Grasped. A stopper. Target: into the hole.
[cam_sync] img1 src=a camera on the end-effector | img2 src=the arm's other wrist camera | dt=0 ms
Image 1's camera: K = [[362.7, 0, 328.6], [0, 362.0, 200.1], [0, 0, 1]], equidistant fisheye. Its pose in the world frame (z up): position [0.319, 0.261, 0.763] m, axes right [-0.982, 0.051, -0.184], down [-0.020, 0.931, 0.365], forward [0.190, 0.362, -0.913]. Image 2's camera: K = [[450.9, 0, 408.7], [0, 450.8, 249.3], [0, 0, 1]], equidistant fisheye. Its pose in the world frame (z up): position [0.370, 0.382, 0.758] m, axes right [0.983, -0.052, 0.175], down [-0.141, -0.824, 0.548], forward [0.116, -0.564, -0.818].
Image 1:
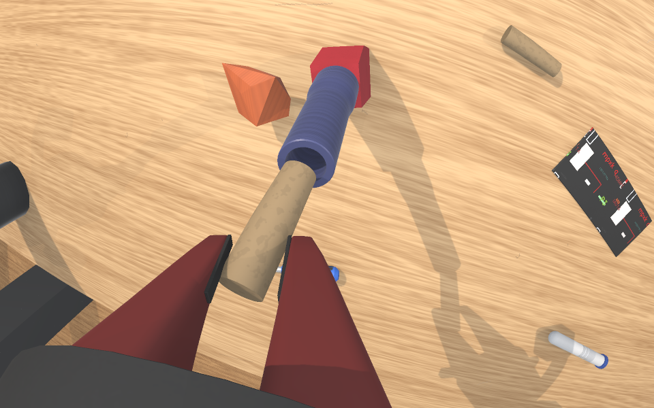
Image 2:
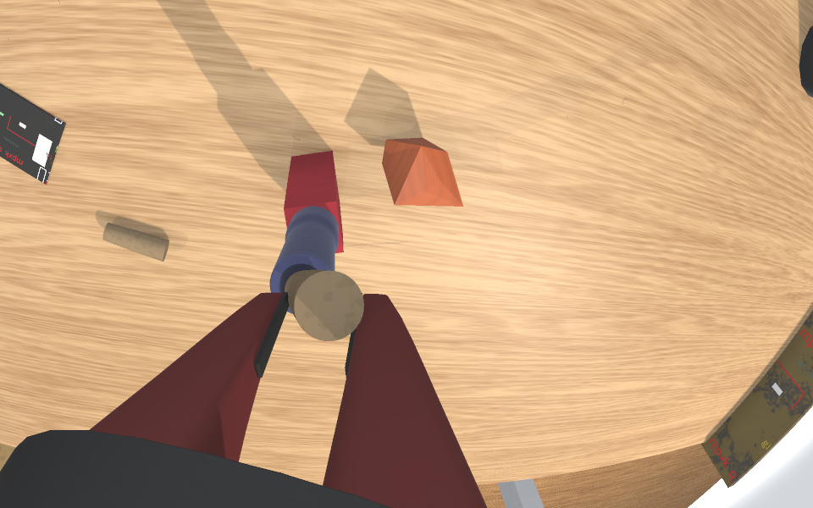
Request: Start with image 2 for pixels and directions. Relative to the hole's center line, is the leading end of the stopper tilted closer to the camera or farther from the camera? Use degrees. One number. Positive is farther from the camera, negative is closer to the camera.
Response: 18.5
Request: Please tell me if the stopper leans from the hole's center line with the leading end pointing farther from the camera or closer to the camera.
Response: Farther
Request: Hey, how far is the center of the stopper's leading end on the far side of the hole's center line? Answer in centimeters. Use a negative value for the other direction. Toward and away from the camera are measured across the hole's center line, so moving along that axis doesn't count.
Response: -0.05
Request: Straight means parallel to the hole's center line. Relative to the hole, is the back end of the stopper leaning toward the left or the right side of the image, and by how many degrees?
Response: Toward the right side, 7.2 degrees
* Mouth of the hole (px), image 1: (305, 165)
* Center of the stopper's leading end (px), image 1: (299, 172)
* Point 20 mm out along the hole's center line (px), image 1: (291, 201)
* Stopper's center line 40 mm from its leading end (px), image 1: (247, 274)
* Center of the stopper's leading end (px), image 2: (304, 290)
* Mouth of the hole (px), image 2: (301, 286)
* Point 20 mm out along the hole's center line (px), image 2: (296, 311)
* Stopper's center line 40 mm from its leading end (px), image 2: (325, 303)
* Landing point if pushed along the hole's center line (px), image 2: (305, 285)
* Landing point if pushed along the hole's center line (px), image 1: (302, 165)
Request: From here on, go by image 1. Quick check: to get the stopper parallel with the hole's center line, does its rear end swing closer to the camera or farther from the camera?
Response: Closer
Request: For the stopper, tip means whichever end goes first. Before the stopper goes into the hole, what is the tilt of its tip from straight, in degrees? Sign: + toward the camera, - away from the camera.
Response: +19.1°
